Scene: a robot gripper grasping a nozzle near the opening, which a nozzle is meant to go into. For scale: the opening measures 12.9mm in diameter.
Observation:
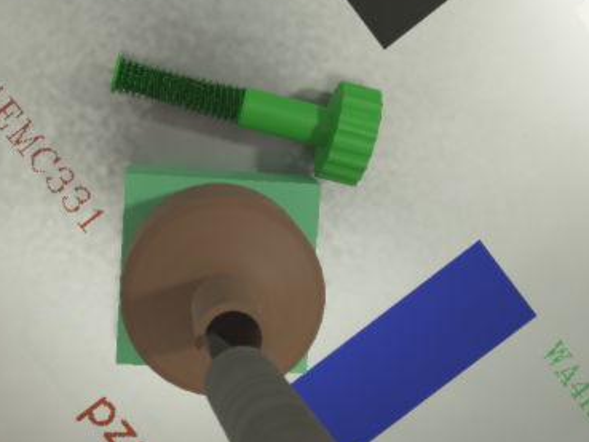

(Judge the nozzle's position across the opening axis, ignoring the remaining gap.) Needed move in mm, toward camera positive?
-1.6 mm
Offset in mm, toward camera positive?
1.6 mm
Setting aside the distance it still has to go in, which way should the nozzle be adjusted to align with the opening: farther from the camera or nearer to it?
Farther
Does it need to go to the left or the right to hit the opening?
right
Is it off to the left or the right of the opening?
left
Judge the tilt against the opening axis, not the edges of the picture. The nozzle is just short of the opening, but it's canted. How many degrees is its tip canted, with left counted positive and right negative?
+8°
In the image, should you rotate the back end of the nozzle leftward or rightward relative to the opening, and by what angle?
Leftward, 8°
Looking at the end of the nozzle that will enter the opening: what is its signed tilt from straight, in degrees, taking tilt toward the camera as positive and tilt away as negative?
3°
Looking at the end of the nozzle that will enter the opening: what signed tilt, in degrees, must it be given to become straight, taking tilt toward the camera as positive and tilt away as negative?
-3°
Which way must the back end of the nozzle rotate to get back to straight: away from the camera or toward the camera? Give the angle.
Toward the camera, 3°
